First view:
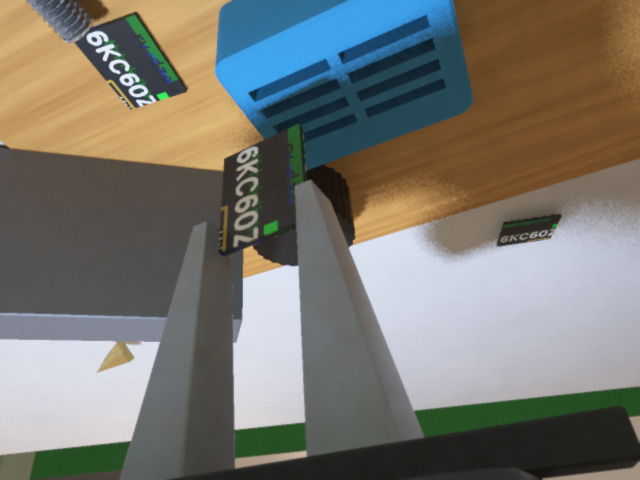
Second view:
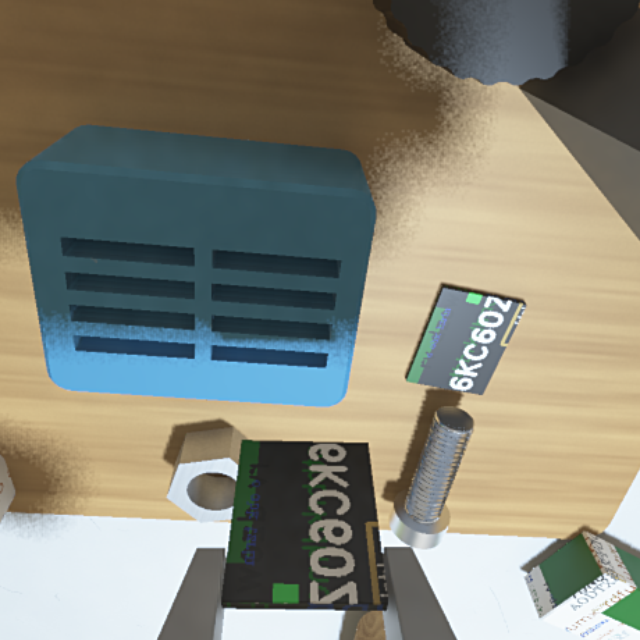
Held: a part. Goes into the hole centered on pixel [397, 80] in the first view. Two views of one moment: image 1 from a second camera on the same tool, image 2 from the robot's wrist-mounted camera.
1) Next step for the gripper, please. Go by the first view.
Swing the part's tail end 2° away from the viewer, pivoting on its leading end. Turn it 4° clockwise, as seen from its tail end. Shift the part 41 mm to the right and 7 mm away from the viewer. Then guide it straight in.
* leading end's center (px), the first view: (262,143)
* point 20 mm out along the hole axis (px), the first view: (410,126)
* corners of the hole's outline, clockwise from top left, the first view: (355,92), (438,58), (441,69), (360,101)
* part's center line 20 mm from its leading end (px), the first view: (262,199)
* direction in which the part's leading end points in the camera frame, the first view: [-0.07, -0.81, 0.58]
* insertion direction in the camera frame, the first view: [-0.08, -0.83, 0.55]
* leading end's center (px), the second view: (304,444)
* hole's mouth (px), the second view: (130,285)
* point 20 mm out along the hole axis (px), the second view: (102,338)
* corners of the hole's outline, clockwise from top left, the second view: (64,271), (194,282), (194,299), (67,289)
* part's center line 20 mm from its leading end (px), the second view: (304,534)
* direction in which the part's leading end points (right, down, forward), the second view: [-0.01, -0.55, 0.84]
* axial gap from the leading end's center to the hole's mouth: 24 mm
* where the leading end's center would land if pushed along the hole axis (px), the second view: (303,368)
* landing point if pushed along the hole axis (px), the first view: (261,84)
